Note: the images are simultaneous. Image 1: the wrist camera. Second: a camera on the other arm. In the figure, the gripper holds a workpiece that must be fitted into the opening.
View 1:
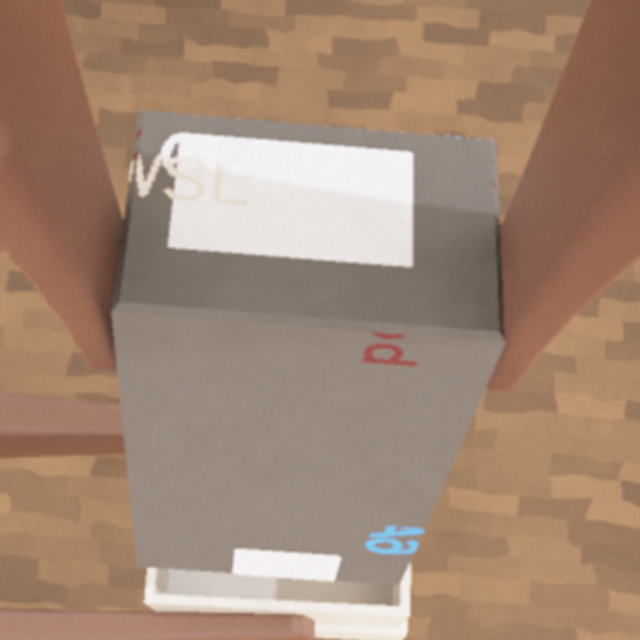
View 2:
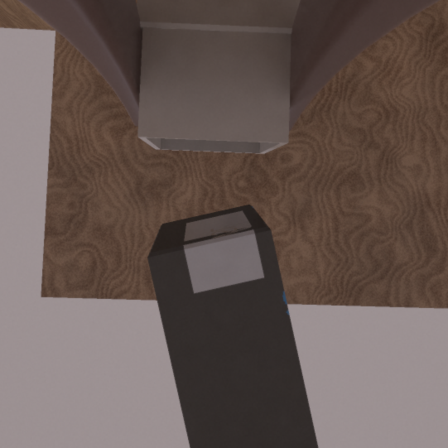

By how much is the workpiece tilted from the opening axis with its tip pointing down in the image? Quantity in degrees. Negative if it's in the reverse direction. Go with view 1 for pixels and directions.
14

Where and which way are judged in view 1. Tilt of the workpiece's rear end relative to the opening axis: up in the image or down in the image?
Up

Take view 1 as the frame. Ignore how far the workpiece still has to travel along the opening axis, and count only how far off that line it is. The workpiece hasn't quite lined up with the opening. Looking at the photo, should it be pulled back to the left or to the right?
It should be pulled back to the right.

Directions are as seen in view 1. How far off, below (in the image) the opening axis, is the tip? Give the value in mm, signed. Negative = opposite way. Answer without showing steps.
0.3

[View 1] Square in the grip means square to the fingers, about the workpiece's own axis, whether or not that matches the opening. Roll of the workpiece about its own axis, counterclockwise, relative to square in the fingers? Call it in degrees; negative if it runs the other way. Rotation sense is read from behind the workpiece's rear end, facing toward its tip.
0

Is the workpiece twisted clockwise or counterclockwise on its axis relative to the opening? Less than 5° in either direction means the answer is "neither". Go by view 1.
neither

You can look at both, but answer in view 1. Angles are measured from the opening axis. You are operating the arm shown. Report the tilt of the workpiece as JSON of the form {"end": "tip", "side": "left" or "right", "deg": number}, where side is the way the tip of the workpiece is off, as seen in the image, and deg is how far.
{"end": "tip", "side": "left", "deg": 5}

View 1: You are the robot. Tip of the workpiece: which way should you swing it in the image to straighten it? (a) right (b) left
a
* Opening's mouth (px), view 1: (281, 517)
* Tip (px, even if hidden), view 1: (273, 498)
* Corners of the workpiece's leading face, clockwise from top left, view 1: (158, 418), (395, 436), (394, 582), (142, 564)
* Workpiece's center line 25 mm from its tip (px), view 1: (283, 431)
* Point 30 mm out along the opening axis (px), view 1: (276, 487)
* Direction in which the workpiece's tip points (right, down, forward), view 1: [-0.07, 0.46, 0.89]
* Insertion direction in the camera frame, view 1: [0.03, 0.22, 0.97]
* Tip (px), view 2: (207, 225)
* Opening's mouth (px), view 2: (211, 146)
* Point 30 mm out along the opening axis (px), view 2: (207, 253)
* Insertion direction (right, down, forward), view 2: [0.04, -1.00, 0.06]
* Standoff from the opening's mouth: 22.0 mm
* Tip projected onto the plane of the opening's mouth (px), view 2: (210, 146)
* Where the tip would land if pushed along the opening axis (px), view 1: (277, 519)

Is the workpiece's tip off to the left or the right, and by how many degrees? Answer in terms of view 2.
The left, 15°

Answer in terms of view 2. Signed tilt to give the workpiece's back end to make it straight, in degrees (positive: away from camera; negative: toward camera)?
-5°

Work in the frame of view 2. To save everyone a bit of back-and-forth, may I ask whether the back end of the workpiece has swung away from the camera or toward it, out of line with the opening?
Away
